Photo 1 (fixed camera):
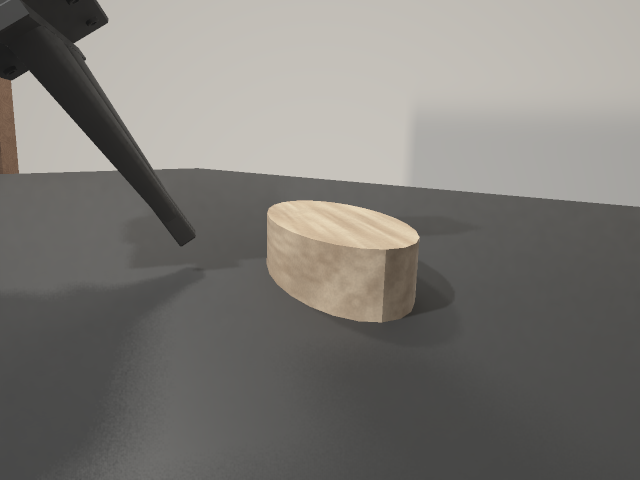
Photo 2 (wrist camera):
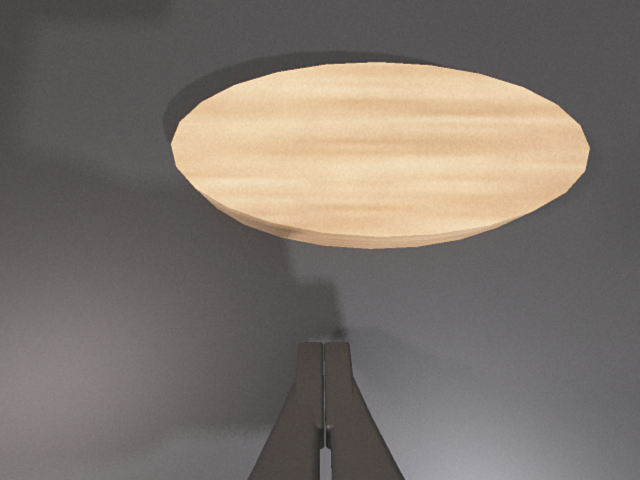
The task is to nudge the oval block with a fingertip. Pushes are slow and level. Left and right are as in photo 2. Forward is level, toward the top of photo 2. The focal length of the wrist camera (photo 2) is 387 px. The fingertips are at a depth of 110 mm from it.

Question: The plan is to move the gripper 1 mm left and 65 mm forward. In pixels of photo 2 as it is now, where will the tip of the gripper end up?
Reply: (319, 137)

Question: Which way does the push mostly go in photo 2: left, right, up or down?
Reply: up

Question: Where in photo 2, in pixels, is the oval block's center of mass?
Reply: (374, 160)

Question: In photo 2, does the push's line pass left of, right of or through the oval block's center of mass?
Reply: Left of it

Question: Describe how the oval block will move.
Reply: It slides, and turns clockwise by about 30° (seen from above).

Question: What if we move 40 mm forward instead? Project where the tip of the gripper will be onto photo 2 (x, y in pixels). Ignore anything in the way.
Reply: (323, 215)

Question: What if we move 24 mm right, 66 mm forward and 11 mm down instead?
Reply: (393, 147)

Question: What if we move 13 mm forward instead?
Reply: (323, 305)

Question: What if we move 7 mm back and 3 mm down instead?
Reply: (323, 375)
